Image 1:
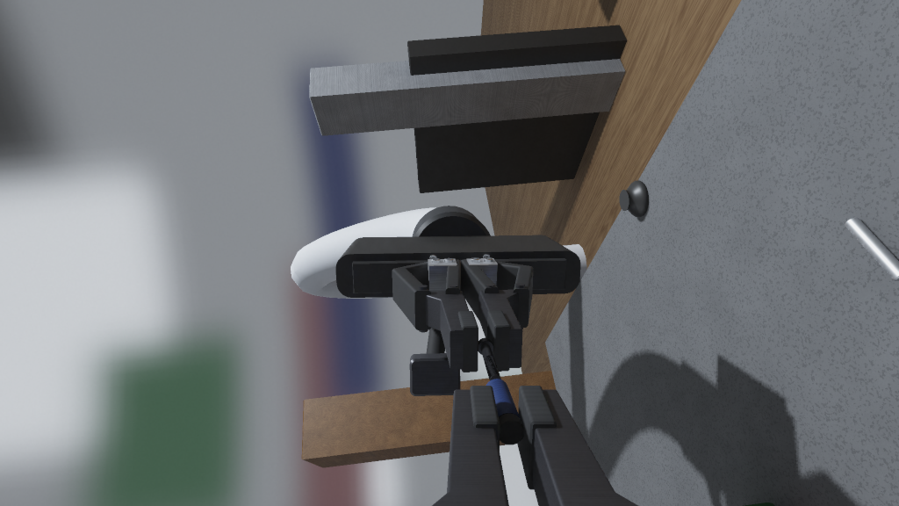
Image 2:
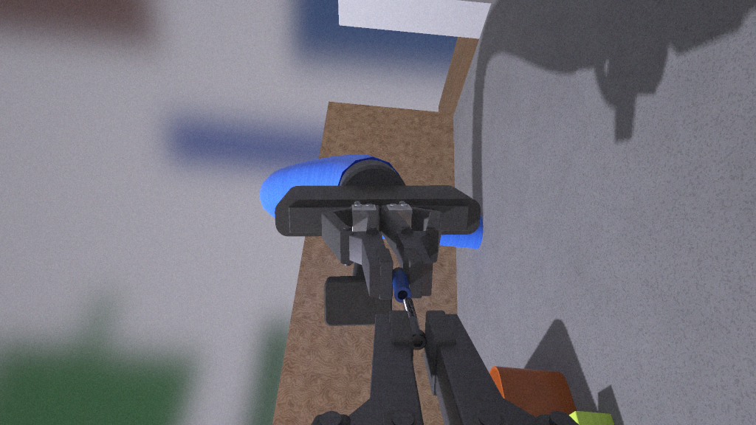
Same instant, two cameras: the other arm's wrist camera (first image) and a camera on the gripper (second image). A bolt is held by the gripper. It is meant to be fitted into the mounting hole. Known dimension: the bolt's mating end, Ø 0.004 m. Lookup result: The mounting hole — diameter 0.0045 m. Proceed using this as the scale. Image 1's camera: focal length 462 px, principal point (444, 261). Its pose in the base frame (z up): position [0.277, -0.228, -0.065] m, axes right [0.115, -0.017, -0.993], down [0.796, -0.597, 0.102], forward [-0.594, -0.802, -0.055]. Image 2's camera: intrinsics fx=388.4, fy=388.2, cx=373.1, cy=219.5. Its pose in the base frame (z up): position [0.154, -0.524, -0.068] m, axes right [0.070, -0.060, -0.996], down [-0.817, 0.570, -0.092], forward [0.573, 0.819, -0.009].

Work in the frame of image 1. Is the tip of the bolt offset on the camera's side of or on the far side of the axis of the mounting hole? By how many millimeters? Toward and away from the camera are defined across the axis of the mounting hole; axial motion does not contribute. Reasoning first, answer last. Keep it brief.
Tip at (495, 380), mounting hole at (496, 389)
Gap along the axis ≈ 9.2 mm
Pushed straight in, it lands at (500, 393)
Its miss has a component of 5.3 px away from the camera
Scale that way ≈ 2.89 px/mm
Offset = 5.3 / 2.89 = 1.8 mm
So: far side, 1.8 mm

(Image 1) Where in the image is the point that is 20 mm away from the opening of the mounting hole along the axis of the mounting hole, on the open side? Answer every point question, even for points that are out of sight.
(487, 362)

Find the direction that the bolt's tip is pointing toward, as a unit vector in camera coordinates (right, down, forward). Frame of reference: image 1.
[0.04, 0.21, -0.98]

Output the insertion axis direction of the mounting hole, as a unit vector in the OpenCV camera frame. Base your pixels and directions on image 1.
[0.05, 0.22, -0.98]

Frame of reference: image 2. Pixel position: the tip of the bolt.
(407, 301)

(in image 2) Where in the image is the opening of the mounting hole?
(402, 295)

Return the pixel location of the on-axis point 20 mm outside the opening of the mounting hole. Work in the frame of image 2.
(407, 317)

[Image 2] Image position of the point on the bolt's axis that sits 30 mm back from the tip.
(417, 341)

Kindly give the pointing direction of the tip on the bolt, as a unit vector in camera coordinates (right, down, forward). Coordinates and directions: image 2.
[-0.02, -0.25, 0.97]

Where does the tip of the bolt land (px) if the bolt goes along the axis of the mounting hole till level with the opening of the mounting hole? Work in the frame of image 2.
(405, 291)
